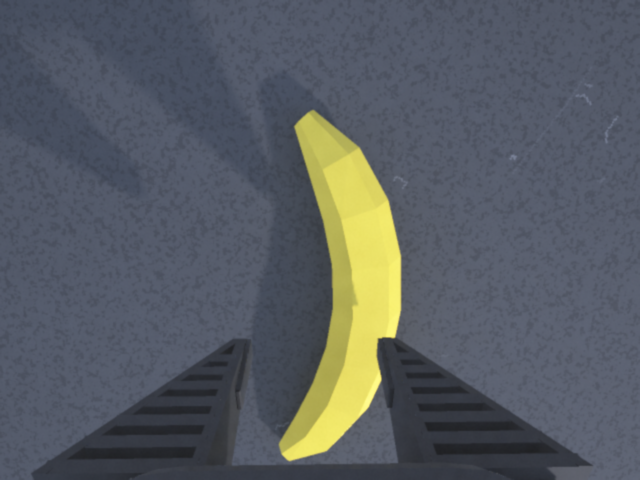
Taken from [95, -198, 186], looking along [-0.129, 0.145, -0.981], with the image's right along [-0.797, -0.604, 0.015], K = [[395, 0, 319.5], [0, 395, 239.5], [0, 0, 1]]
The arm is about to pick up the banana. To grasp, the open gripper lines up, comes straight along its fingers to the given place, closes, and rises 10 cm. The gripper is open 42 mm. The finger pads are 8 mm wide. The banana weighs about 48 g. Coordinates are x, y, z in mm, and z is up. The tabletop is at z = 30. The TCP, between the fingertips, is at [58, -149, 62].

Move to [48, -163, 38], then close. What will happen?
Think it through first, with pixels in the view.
Open fingertips: [303, 307] and [409, 306]
Their height above the table: 8 mm
Way in: clear.
The fingers overlap it by 16 mm from their tips.
Width at the pads: 26 mm
Once gripped, the pads press on it about 5° from head-on.
Weight: about 48 g
Center of mass: [349, 307]
The pads can hold that.
Answer: It's held firmly, and lifts cleanly.

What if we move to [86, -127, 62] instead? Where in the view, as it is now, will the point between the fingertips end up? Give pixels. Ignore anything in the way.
[209, 349]

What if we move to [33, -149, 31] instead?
[361, 345]
